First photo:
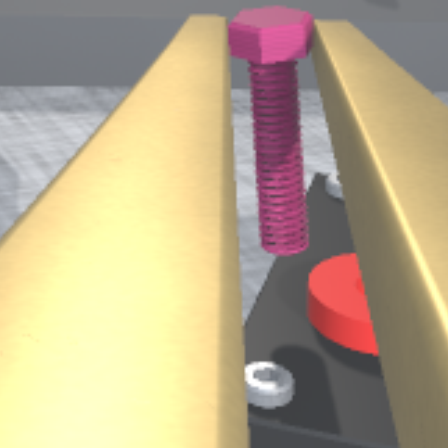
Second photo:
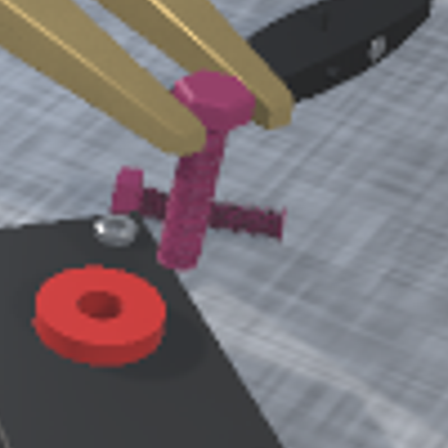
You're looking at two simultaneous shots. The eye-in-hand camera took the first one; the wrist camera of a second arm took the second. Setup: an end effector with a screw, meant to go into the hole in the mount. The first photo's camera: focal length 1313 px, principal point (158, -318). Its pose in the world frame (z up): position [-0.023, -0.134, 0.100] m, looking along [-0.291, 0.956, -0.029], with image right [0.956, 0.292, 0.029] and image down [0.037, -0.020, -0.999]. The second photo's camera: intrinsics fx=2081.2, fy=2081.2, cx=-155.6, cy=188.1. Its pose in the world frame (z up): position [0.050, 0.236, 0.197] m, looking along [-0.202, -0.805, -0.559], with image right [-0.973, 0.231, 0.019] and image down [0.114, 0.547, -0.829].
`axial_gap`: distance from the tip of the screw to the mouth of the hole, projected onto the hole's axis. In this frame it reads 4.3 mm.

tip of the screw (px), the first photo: (284, 244)
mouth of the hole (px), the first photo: (383, 287)
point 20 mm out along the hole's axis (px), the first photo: (388, 121)
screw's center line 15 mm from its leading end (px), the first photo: (276, 121)
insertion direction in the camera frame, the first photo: [-0.03, 1.00, 0.03]
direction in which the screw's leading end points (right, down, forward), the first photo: [0.07, 1.00, 0.02]
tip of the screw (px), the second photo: (177, 260)
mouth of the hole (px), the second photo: (100, 305)
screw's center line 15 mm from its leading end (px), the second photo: (198, 168)
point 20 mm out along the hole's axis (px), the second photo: (114, 184)
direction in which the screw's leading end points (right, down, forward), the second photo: [-0.11, 0.85, 0.52]
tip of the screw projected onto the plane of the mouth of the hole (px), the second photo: (173, 284)
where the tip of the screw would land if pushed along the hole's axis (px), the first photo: (283, 279)

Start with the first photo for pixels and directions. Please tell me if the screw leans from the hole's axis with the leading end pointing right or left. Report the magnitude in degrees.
right, 6 degrees

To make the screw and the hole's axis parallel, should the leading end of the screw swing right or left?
left

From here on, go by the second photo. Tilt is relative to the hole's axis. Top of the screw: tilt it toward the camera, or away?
Toward

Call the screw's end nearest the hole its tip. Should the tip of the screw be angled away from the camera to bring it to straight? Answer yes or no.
yes
